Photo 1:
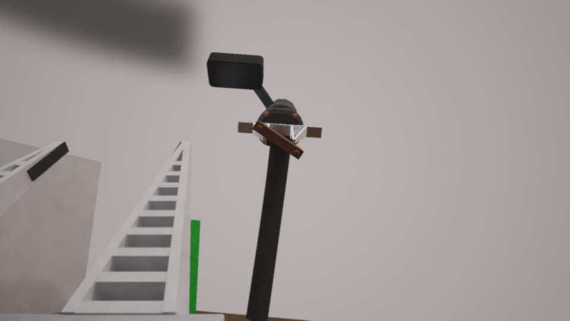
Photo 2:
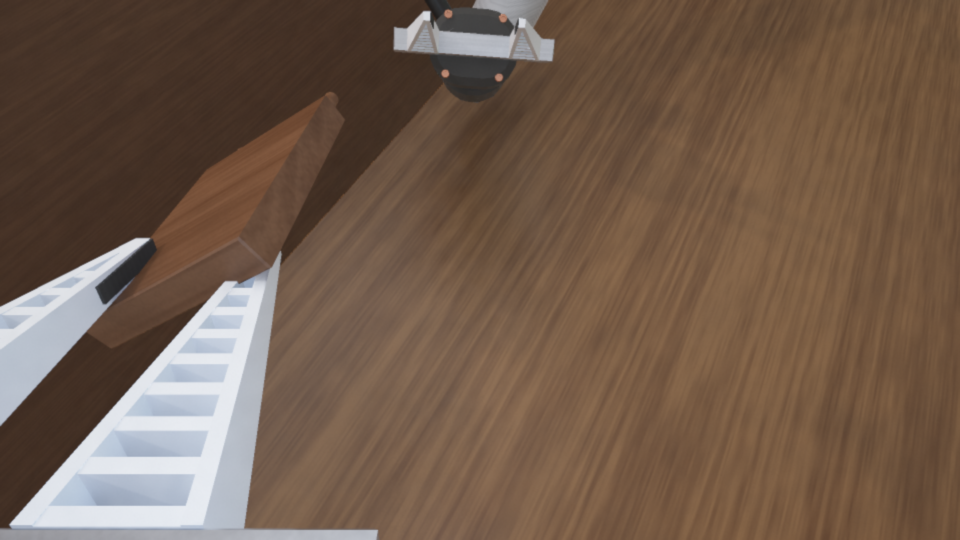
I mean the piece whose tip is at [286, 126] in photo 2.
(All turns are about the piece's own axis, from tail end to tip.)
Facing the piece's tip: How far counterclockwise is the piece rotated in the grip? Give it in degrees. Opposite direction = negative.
-29.9
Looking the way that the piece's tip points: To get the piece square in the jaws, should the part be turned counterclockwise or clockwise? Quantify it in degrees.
29.9 deg clockwise
